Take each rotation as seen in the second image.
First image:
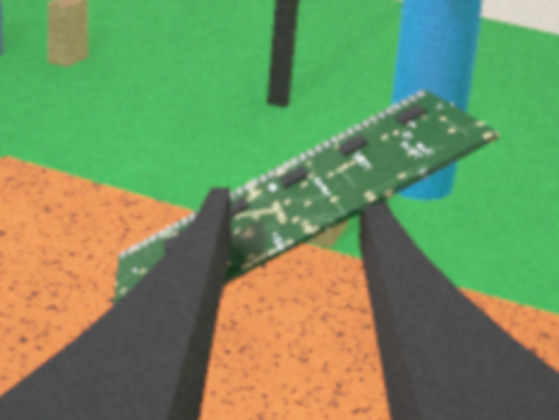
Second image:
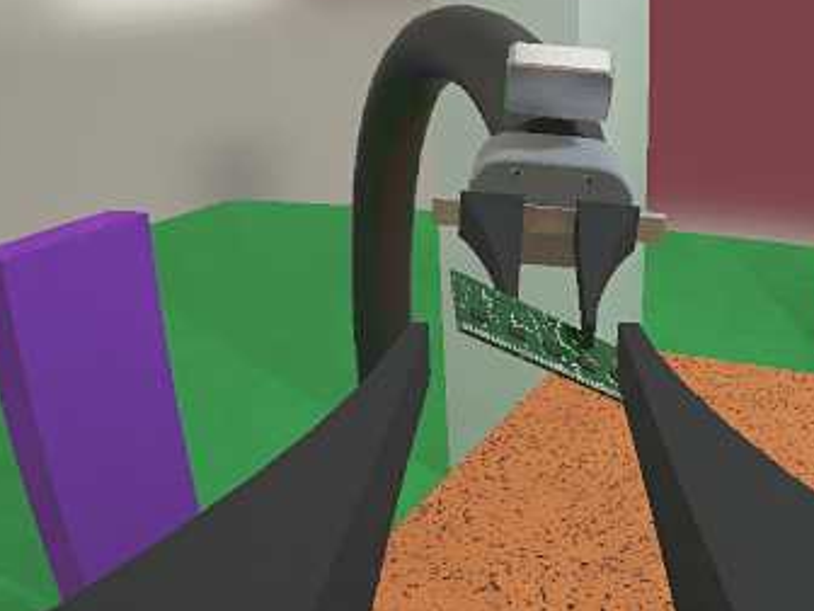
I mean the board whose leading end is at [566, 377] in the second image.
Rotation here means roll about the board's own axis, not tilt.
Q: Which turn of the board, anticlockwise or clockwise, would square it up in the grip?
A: Anticlockwise
